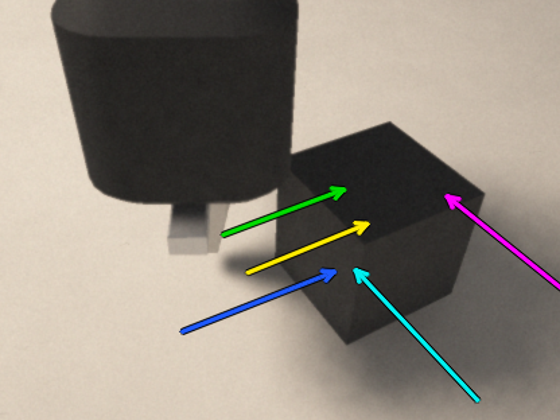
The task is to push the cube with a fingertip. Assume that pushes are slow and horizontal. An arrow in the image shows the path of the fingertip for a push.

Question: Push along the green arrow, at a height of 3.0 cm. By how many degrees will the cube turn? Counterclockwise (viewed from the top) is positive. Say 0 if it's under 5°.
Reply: -32
